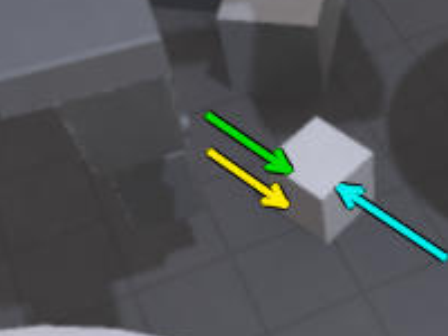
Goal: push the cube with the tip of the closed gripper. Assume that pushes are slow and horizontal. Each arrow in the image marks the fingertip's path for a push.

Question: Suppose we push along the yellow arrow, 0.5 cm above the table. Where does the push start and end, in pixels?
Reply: From (210, 152) to (284, 204)

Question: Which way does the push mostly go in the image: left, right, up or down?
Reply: right

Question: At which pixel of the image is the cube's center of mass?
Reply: (321, 181)

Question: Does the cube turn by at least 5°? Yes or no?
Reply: Yes
